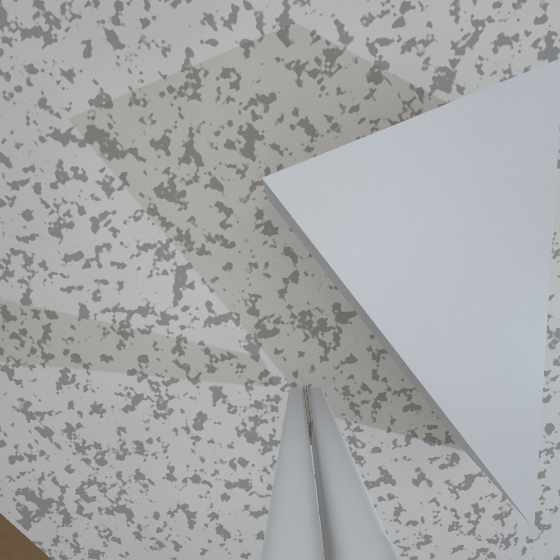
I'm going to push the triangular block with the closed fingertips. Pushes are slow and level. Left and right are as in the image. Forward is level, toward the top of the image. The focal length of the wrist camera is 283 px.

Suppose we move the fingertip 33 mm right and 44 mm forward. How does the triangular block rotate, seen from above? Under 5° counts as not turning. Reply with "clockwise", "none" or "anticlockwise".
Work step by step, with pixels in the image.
The push goes from (305, 396) to (407, 271).
In the image, it goes mostly up.
The center of mass is at (425, 269). Projected to the push's height, it's at (415, 267).
The push's line passes through the center of mass.
Pushing up, through the center of mass, slides it with almost no turn.
Answer: none

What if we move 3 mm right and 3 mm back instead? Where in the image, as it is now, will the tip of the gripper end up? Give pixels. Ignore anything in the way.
(315, 404)
